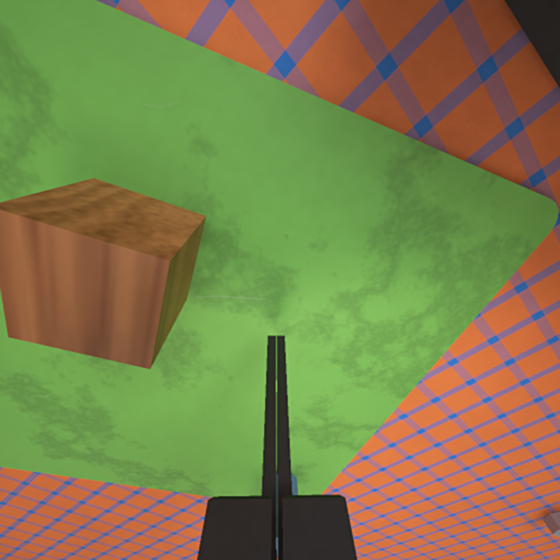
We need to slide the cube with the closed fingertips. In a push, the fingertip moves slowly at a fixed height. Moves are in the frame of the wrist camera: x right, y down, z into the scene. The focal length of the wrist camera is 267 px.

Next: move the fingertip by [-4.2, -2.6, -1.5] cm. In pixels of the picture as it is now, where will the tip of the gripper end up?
[159, 280]

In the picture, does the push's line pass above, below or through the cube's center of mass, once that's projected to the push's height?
Through it

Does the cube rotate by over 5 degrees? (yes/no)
no
